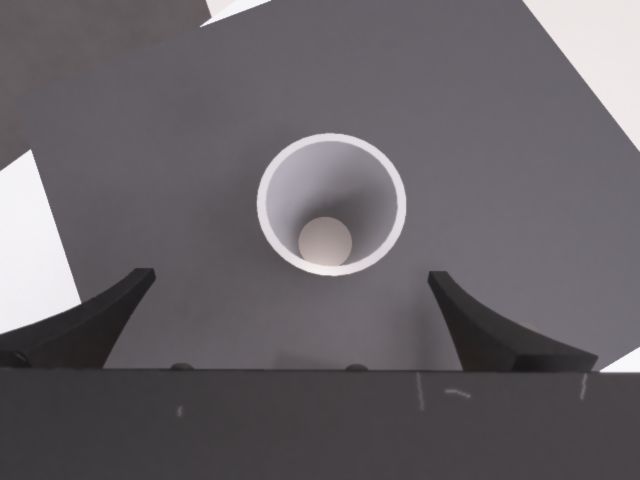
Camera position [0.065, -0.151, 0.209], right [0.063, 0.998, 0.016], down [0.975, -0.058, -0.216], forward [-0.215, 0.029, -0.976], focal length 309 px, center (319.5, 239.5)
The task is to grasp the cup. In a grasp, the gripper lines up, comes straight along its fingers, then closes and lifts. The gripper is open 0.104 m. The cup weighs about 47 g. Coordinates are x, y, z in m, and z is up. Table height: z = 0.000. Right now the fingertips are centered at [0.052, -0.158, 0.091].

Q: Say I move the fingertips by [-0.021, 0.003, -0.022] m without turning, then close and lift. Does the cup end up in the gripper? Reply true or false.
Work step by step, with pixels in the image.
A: Open fingertips: [187, 232] and [411, 235]
Their height above the table: 0.069 m
Way in: clear.
The fingers overlap it by 0.026 m from their tips.
Width at the pads: 0.052 m
Once gripped, the pads press on it about 25° from head-on.
Weight: about 47 g
Center of mass: [327, 228]
The pads can hold that.
Answer: true
